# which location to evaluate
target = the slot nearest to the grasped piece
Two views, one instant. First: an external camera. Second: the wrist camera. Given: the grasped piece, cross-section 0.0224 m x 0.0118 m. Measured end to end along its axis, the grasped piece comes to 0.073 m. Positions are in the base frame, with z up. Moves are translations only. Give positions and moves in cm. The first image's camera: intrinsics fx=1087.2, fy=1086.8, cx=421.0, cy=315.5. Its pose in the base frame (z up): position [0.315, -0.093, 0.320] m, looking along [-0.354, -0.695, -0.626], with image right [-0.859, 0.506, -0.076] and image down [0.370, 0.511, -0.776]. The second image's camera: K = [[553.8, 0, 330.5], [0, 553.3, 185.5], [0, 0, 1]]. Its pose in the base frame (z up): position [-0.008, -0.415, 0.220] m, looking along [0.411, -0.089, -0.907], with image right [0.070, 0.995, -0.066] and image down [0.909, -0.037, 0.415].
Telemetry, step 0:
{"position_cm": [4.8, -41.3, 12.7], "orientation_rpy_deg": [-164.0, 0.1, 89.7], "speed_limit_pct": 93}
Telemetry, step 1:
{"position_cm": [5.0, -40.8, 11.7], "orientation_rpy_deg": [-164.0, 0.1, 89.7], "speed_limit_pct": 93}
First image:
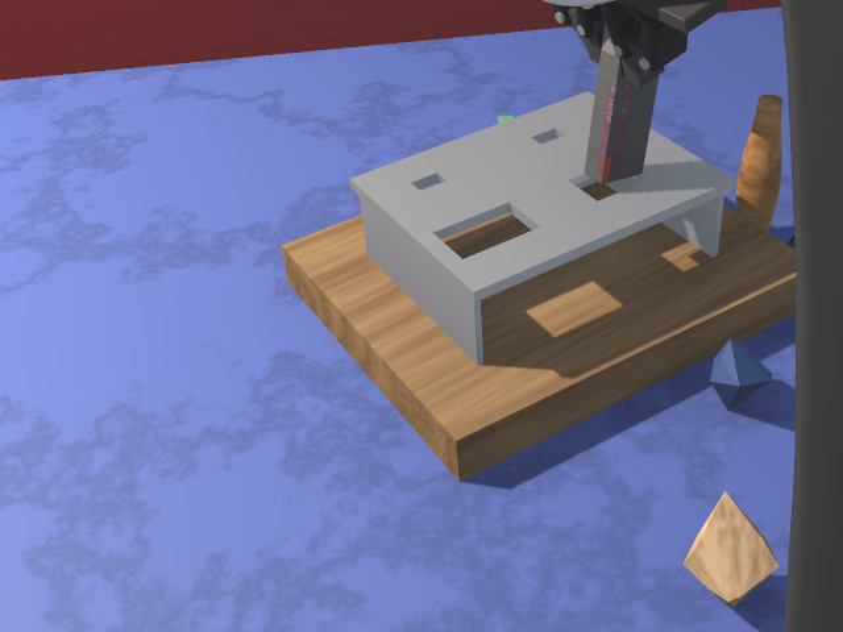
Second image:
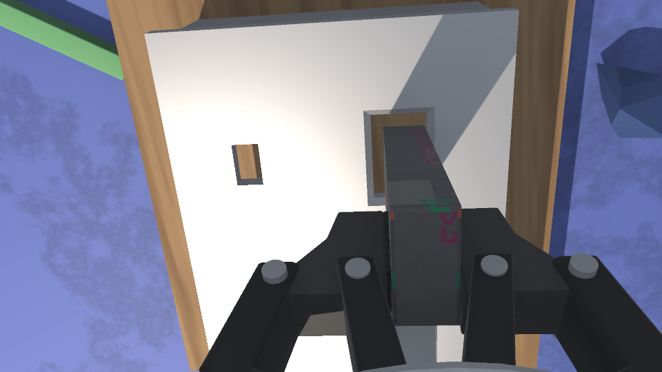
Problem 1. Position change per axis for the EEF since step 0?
[0.2, 0.5, -1.0]
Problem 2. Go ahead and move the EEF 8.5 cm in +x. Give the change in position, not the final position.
[8.5, 0.0, 0.0]
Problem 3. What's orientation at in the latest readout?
[-164.0, 0.1, 89.7]
